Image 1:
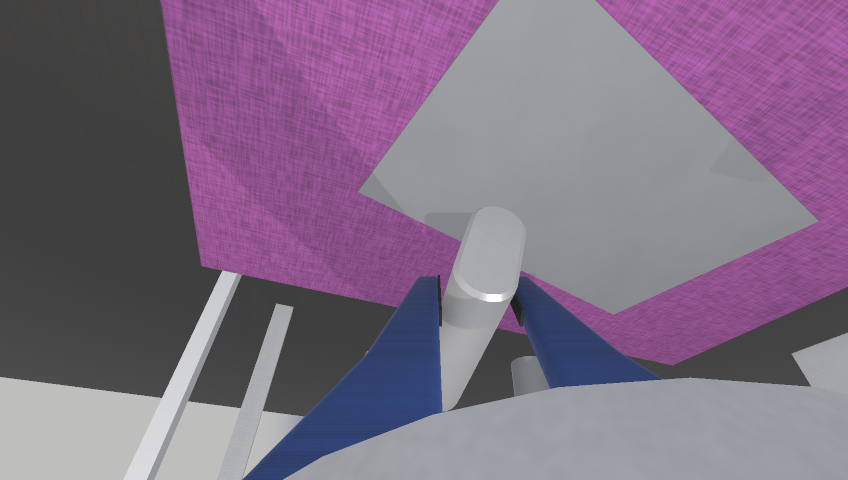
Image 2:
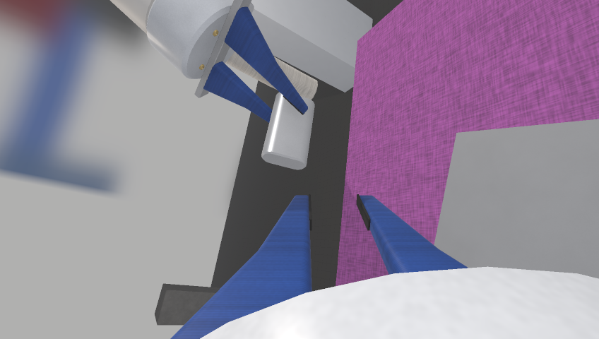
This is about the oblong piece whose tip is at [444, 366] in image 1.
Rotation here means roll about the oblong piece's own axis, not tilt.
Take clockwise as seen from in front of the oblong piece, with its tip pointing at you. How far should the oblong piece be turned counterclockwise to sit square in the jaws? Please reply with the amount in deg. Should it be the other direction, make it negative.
-17
